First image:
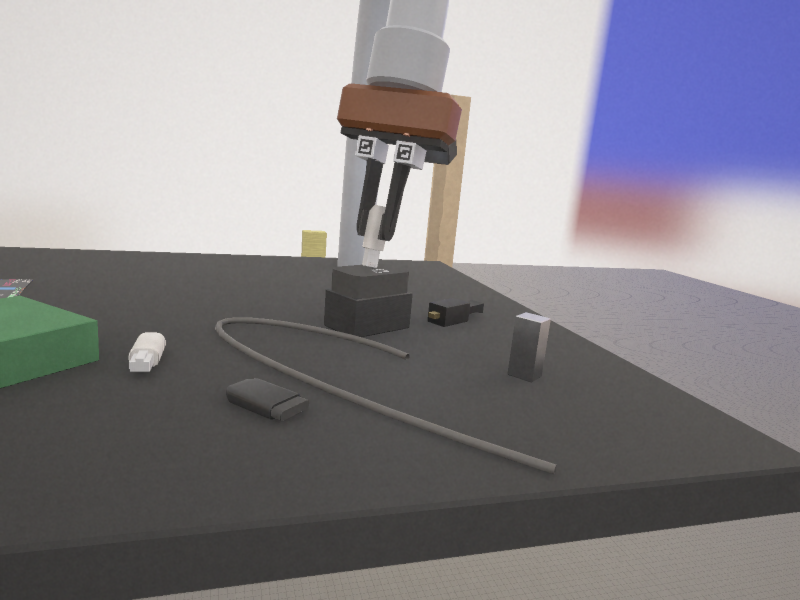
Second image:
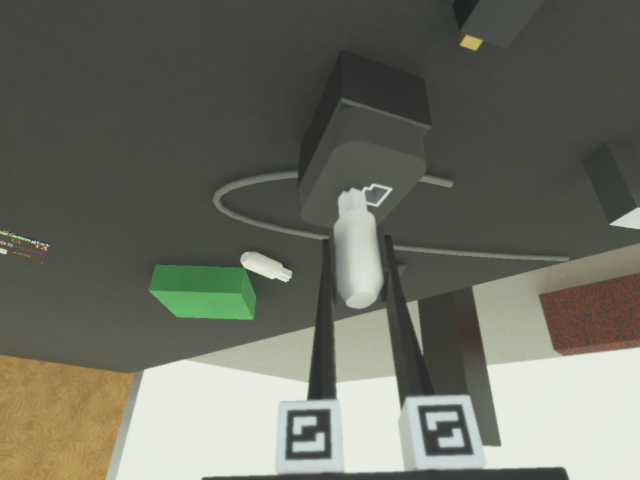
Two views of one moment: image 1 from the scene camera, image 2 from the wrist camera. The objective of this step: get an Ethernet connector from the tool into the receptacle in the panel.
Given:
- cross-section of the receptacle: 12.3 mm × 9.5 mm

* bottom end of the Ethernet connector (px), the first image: [369, 266]
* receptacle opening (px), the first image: [379, 271]
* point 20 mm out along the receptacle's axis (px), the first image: [381, 247]
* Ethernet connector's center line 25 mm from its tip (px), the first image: [375, 237]
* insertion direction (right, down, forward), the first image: [-0.08, 0.97, 0.24]
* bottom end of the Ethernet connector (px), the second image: [351, 198]
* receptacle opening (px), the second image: [375, 195]
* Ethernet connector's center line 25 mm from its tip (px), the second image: [355, 241]
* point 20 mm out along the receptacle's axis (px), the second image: [377, 233]
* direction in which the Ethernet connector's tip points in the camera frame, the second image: [-0.02, -0.77, 0.63]
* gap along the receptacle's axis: 2.3 mm
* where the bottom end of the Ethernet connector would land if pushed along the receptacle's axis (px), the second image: [351, 194]
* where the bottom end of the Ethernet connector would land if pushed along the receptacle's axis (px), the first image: [369, 268]

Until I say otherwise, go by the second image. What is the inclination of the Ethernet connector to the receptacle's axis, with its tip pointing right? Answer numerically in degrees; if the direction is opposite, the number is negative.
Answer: -4

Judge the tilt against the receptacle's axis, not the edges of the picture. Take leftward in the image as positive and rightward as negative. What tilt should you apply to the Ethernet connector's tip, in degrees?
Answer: -4°

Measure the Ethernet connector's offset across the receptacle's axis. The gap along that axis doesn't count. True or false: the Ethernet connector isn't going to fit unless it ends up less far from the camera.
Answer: False

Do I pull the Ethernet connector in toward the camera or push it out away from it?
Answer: Push it out away from the camera, 1.7 mm.

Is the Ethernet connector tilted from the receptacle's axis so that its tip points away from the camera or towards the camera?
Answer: away

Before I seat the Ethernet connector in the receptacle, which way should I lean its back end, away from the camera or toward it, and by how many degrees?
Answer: Away from the camera, by 9 degrees.

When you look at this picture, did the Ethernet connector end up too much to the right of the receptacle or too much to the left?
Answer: left

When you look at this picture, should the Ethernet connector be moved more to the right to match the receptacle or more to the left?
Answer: right

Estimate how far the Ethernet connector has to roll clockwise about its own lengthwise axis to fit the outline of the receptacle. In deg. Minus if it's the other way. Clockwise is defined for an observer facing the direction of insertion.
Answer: -8

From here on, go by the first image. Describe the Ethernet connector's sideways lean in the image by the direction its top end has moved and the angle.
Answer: Right, 7°

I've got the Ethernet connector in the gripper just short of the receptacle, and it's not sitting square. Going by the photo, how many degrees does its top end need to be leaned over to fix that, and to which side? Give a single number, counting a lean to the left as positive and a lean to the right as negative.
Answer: 7°

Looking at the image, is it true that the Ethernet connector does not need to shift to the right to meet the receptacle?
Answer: No

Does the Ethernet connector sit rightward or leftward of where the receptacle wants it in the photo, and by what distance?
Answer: Leftward, 9.3 mm
